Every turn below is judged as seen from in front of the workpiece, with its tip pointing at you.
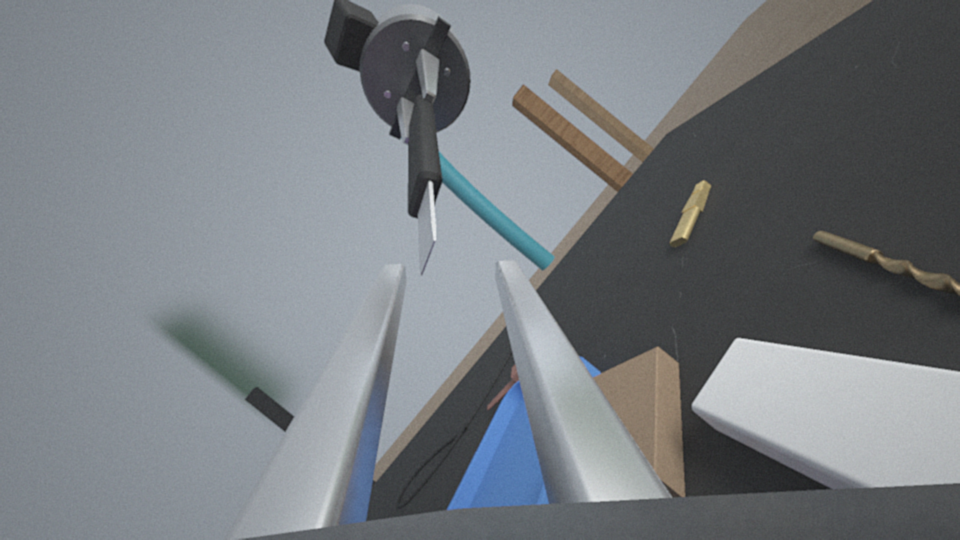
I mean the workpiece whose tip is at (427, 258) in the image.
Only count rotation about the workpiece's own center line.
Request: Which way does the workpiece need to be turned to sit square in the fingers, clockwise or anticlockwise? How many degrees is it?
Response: clockwise, 10°
